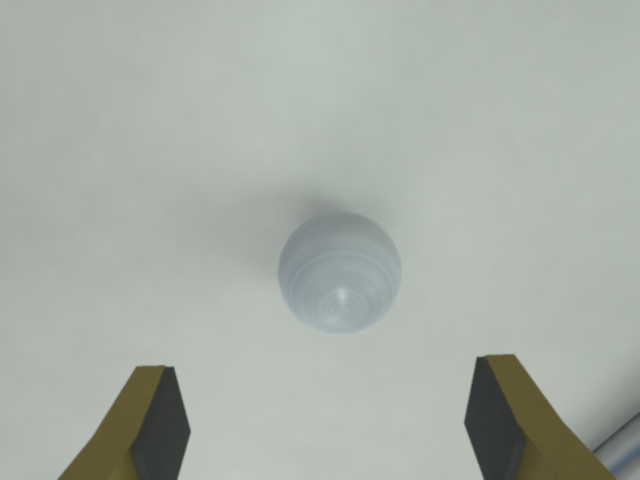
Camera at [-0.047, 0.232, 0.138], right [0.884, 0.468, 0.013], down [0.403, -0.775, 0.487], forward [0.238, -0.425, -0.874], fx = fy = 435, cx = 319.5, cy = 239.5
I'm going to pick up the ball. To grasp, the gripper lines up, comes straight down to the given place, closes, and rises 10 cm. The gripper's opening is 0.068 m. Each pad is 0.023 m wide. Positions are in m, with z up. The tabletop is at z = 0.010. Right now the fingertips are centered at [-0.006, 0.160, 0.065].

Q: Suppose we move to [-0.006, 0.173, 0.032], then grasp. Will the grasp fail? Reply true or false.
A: false
